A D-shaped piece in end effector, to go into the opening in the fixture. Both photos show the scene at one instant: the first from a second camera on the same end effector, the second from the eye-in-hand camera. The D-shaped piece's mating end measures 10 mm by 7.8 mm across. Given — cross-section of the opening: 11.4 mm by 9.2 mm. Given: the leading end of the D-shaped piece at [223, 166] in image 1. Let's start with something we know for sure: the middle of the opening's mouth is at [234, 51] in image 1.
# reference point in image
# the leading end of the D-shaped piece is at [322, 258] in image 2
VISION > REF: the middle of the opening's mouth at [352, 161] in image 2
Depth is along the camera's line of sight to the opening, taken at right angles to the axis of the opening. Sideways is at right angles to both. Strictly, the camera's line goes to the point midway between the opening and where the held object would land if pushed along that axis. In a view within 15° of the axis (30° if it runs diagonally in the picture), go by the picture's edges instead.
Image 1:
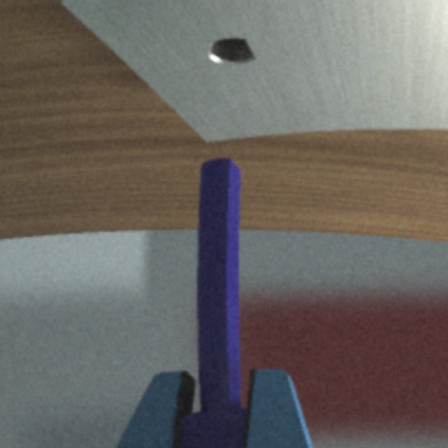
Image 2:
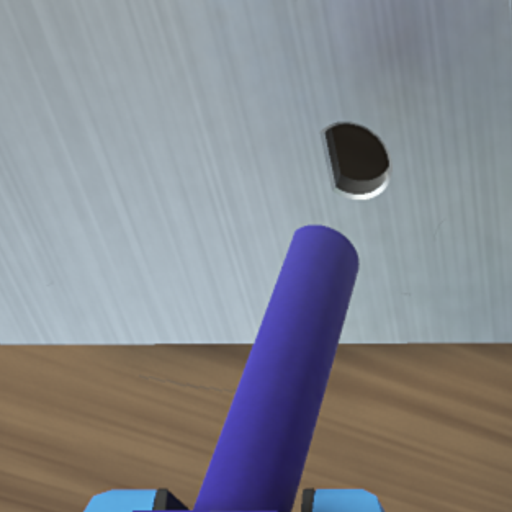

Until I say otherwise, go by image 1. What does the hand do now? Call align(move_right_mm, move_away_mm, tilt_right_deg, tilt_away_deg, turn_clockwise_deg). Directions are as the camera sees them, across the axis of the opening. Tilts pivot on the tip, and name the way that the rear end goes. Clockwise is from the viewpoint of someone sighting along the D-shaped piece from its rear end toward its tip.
align(0.4, -1.1, 0, 1, 0)
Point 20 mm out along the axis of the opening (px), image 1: [227, 126]
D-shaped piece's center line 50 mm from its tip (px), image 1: [222, 395]
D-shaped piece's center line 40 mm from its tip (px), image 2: [257, 460]
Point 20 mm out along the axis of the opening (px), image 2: [330, 228]
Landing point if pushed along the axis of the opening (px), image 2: [355, 156]
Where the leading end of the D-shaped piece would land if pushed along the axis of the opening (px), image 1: [232, 53]
